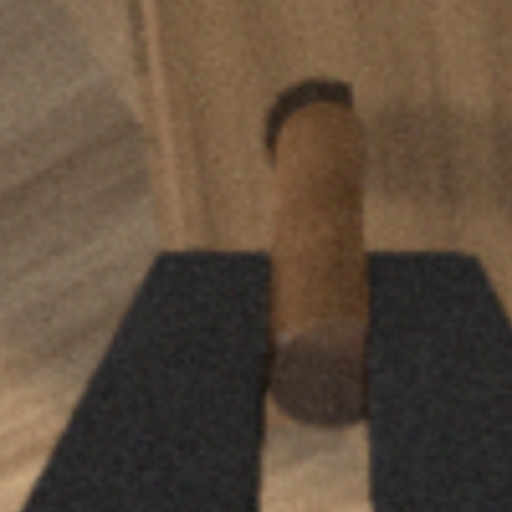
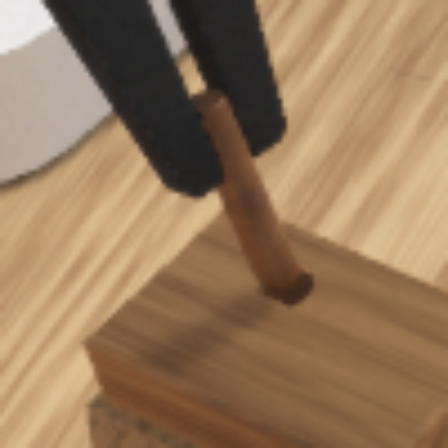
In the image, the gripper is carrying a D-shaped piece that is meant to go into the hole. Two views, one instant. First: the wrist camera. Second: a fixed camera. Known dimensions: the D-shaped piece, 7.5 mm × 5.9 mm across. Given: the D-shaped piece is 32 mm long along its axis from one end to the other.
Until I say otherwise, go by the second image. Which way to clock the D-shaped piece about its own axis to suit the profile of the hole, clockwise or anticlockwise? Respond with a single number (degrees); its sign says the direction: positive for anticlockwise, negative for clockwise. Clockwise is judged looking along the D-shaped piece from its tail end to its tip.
+7
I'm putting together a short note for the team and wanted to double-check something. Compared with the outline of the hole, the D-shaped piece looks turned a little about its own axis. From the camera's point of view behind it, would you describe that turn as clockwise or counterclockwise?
Clockwise
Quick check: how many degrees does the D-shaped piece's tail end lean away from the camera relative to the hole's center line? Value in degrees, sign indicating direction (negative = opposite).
+12
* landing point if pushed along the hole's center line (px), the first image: [327, 143]
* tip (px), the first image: [328, 148]
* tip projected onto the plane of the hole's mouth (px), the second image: [281, 287]
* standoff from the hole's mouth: 2.0 mm
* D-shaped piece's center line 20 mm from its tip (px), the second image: [230, 170]
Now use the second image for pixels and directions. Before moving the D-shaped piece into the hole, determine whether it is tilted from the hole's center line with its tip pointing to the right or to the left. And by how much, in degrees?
right, 4°
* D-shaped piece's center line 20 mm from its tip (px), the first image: [329, 276]
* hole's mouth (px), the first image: [323, 135]
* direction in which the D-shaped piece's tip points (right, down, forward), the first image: [0.00, -0.33, 0.94]
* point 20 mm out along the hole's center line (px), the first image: [335, 193]
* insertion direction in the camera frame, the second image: [0.26, 0.63, 0.73]
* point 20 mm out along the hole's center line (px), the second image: [252, 191]
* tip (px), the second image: [278, 278]
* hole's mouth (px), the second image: [285, 287]
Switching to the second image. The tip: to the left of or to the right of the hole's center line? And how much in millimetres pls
left, 0.5 mm
